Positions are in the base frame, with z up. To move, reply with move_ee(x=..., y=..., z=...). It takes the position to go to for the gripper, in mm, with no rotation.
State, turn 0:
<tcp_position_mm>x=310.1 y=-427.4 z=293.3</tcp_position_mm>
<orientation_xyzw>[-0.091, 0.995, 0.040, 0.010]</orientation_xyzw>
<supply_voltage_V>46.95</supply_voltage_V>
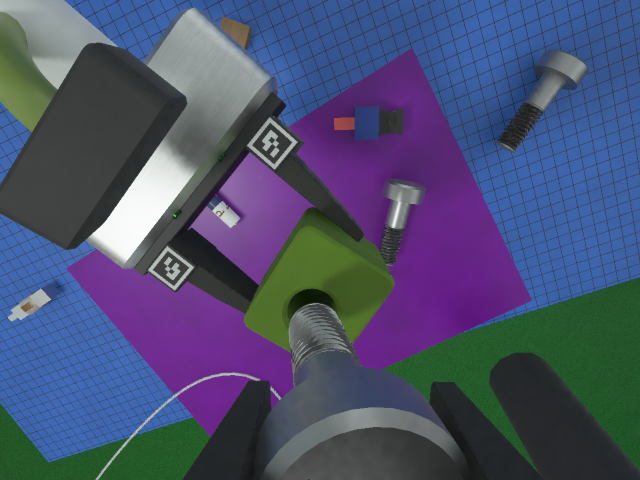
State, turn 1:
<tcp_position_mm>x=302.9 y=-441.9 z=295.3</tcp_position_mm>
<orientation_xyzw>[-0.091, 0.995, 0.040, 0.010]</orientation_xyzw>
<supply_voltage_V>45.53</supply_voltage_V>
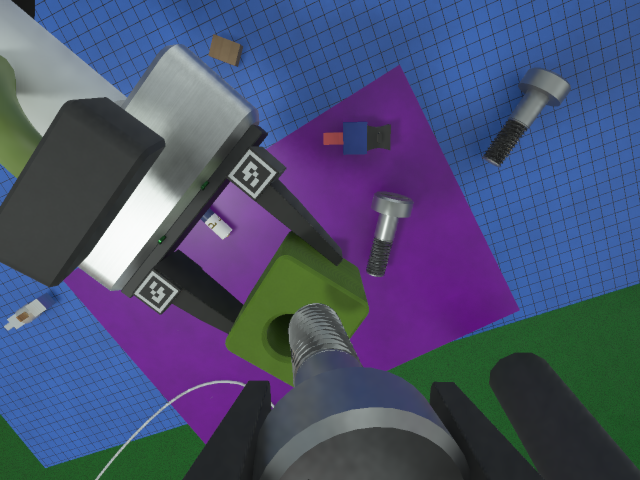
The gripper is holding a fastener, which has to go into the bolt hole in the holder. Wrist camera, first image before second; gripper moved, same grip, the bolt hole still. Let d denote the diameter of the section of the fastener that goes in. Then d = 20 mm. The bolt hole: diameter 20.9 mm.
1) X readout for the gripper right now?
302.9
